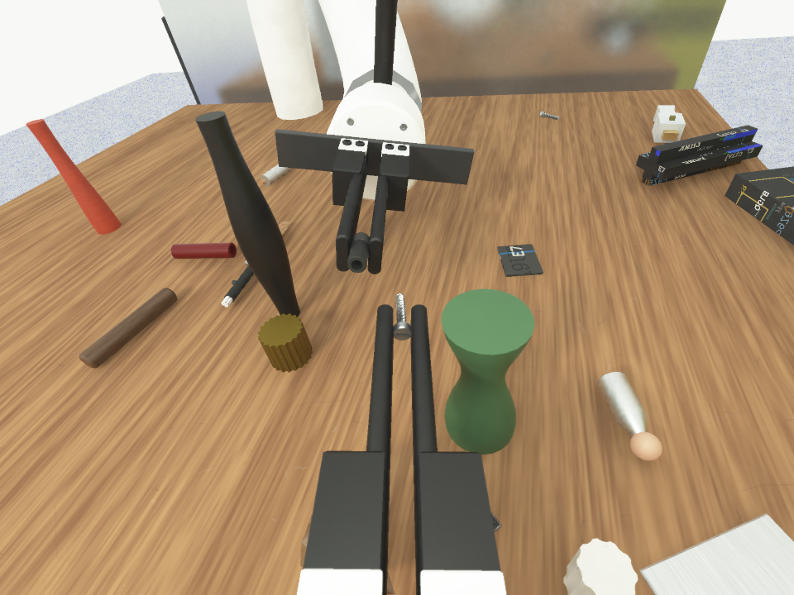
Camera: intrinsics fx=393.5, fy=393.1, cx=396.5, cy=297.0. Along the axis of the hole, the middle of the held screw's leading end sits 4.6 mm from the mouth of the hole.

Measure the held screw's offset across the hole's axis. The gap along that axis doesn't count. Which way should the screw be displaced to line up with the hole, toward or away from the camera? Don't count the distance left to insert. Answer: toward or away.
toward

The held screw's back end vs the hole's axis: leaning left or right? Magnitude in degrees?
right, 3°

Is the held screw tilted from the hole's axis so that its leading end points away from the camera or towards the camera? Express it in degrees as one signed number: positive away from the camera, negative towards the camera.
-1

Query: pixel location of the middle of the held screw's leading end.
(399, 296)

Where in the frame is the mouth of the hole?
(356, 265)

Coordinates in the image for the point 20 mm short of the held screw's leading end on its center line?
(401, 326)

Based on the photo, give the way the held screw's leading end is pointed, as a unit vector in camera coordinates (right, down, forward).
[-0.04, -0.61, 0.79]

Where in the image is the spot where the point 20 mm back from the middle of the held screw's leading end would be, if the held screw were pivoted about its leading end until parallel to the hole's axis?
(399, 325)

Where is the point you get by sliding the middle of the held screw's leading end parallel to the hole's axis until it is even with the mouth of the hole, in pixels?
(399, 291)

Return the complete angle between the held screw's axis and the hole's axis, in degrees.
3°
